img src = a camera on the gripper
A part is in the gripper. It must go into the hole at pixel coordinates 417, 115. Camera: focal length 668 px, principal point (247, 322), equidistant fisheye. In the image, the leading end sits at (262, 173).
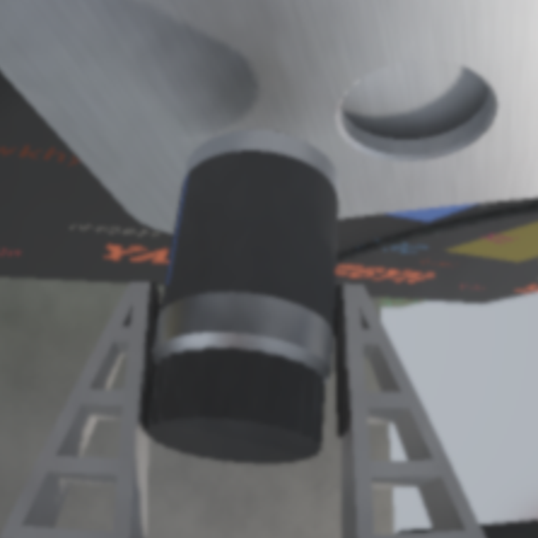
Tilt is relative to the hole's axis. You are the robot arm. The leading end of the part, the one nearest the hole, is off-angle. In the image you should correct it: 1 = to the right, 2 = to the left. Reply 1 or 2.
2
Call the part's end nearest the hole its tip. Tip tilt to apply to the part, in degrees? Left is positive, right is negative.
+4°
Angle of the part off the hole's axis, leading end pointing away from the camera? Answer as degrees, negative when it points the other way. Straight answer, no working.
+4
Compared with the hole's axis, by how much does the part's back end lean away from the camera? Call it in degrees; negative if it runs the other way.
-4
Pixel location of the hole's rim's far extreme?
(413, 158)
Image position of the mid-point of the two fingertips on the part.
(246, 289)
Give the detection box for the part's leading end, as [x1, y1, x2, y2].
[196, 129, 329, 210]
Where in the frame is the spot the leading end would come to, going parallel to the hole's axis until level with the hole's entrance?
(262, 127)
